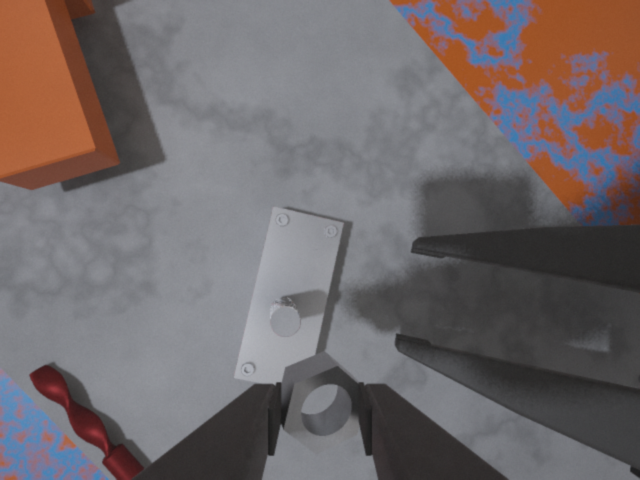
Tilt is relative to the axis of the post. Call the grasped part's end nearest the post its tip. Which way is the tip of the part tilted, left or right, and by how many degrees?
Left, 11 degrees
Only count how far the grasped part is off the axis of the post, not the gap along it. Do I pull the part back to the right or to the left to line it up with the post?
left
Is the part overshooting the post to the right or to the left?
right
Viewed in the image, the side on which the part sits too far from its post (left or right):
Right
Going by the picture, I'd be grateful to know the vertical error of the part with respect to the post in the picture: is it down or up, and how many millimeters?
Down, 11.4 mm
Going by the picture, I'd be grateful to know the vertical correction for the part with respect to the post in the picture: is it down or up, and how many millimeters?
Up, 11.4 mm
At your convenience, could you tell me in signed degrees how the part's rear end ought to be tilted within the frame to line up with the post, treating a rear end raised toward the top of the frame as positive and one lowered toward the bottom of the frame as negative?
+7°
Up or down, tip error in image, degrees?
Up 7°
